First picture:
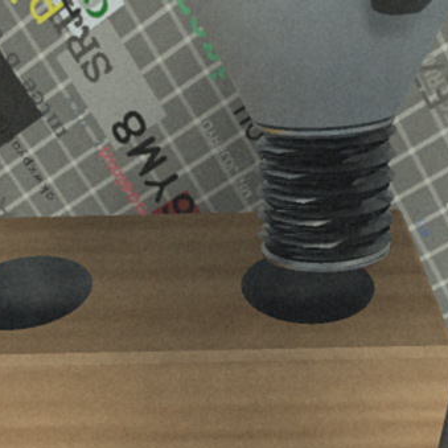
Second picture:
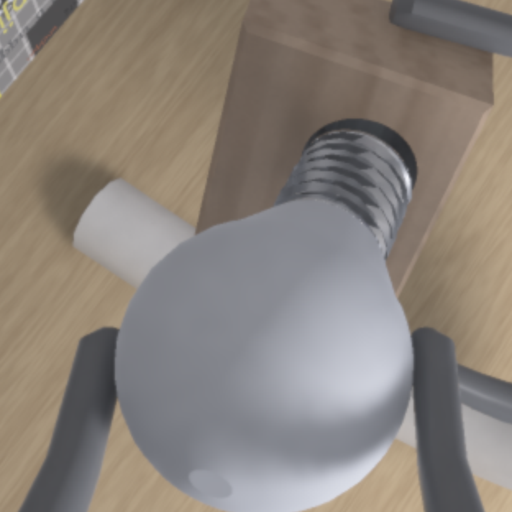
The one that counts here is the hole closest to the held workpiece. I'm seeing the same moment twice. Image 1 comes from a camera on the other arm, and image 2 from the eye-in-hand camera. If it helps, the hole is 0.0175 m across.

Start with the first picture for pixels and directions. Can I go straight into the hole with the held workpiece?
Not yet. Swing the held workpiece's back end 4 degrees right and 9 degrees closer to the camera, pivoting on its leading end. Shift the held workpiece 2.0 mm left and 0.7 mm closer to the camera. Then slide it straight in.
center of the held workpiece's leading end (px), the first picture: (325, 250)
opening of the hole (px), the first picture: (307, 284)
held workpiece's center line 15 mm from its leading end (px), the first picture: (324, 129)
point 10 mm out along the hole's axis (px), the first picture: (310, 216)
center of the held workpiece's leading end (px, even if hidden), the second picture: (356, 177)
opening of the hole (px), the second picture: (358, 169)
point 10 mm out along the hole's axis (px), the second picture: (351, 212)
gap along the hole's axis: 4.9 mm
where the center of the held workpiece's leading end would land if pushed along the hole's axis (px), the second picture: (360, 157)
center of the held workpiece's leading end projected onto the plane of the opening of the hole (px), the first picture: (323, 282)
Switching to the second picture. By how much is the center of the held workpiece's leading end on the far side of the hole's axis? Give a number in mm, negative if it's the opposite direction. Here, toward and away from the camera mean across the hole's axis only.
-2.1
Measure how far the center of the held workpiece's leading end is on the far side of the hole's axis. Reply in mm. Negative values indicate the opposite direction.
-2.1
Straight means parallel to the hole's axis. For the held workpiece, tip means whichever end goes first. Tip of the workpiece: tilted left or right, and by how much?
Right by 10°
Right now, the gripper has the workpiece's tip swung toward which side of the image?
Right
